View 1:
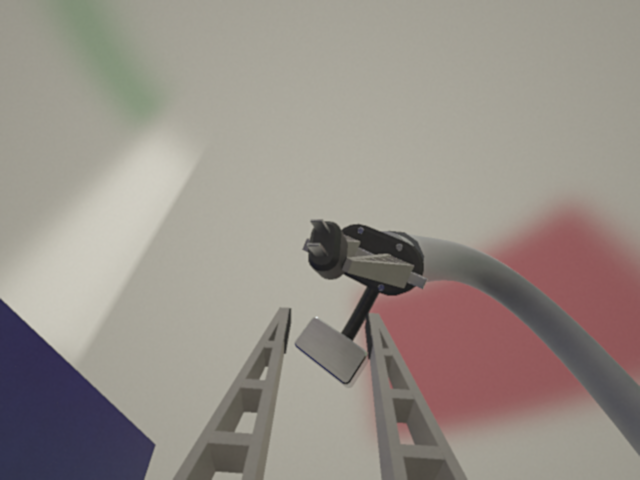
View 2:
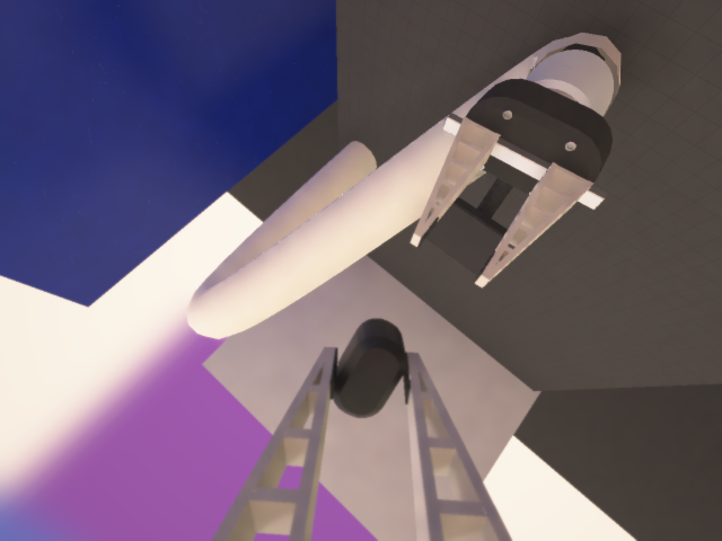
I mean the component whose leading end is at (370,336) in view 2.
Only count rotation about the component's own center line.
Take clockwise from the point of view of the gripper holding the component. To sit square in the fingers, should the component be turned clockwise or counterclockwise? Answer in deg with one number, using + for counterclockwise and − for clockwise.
25.5

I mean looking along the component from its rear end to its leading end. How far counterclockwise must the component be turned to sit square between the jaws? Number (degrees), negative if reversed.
25.5

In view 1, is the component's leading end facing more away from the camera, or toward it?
toward

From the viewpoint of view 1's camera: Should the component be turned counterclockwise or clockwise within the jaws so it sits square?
clockwise
